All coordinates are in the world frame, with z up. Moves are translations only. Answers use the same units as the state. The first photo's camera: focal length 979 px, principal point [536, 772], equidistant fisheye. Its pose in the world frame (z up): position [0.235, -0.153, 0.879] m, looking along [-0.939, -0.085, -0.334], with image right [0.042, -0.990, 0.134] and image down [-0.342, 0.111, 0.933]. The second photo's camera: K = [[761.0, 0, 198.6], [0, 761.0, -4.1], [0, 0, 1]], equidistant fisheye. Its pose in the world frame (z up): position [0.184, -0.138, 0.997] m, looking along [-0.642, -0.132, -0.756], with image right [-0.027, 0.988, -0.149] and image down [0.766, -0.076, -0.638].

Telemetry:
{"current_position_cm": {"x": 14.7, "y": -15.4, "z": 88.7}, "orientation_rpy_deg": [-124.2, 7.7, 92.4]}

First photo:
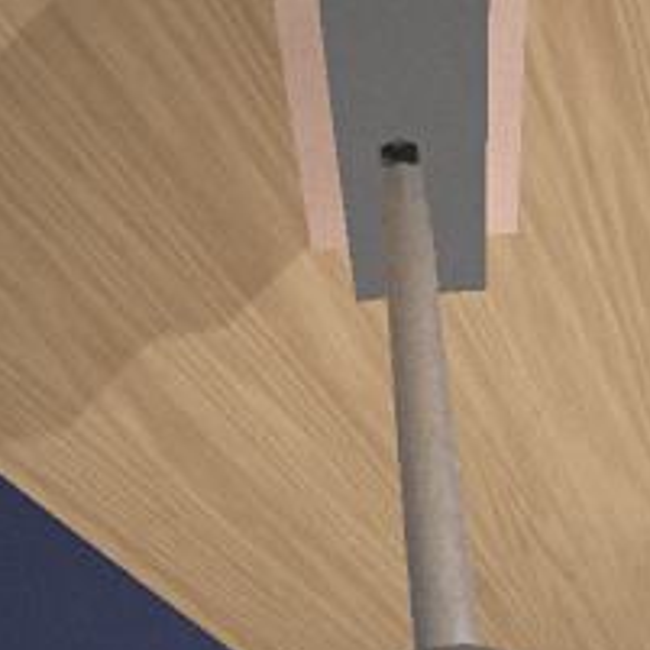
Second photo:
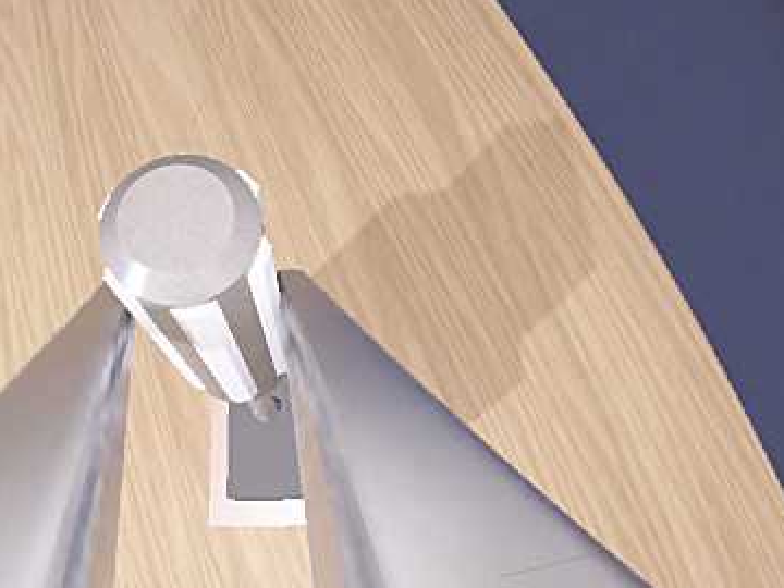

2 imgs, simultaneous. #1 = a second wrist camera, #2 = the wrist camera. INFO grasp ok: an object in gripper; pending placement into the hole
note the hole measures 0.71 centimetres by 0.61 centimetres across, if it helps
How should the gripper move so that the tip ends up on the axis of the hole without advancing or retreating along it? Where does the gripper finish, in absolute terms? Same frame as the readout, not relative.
{"x": 14.2, "y": -15.4, "z": 88.7}
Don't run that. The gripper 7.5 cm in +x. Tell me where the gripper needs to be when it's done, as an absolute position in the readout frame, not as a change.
{"x": 22.2, "y": -15.4, "z": 88.7}
